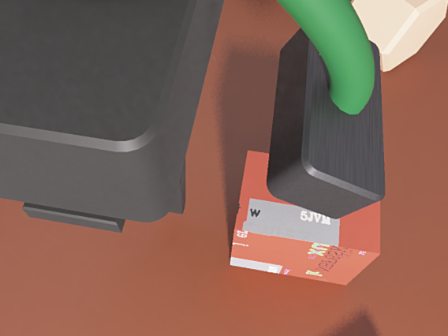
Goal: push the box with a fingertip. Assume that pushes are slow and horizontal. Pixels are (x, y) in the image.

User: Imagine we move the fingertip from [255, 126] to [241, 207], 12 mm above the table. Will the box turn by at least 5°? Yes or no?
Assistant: Yes
